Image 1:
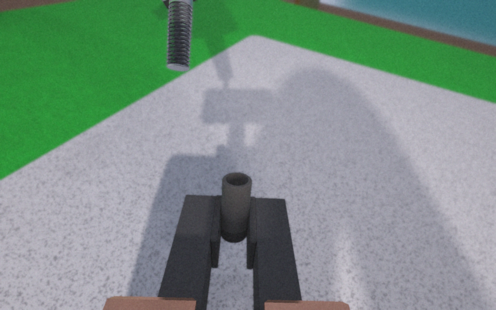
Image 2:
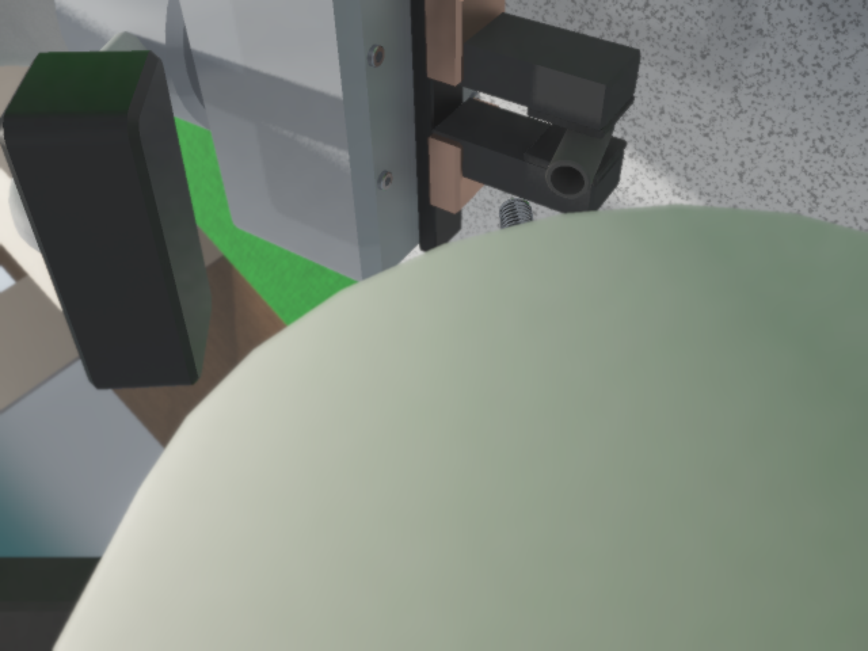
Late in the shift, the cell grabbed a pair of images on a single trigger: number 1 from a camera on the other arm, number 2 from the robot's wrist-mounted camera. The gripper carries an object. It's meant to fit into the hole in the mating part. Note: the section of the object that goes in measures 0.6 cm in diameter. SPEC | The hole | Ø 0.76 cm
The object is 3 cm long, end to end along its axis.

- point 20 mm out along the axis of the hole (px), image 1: (240, 122)
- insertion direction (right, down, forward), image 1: [-0.07, 0.89, 0.44]
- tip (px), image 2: (515, 210)
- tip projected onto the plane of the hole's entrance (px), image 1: (184, 179)
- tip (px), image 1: (178, 68)
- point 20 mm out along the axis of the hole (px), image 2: (541, 237)
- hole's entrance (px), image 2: (567, 180)
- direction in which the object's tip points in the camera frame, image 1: [-0.07, 0.99, 0.09]
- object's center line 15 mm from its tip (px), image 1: (180, 7)
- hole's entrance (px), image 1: (237, 179)
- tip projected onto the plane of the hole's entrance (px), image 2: (566, 110)

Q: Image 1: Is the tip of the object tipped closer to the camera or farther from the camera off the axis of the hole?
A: closer

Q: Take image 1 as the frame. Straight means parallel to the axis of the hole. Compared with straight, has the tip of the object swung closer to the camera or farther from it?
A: closer
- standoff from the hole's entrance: 34.1 mm

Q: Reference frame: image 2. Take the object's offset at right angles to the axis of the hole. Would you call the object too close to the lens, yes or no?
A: Yes

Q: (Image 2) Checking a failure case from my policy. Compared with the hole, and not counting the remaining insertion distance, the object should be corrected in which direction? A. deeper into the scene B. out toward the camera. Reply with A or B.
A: A
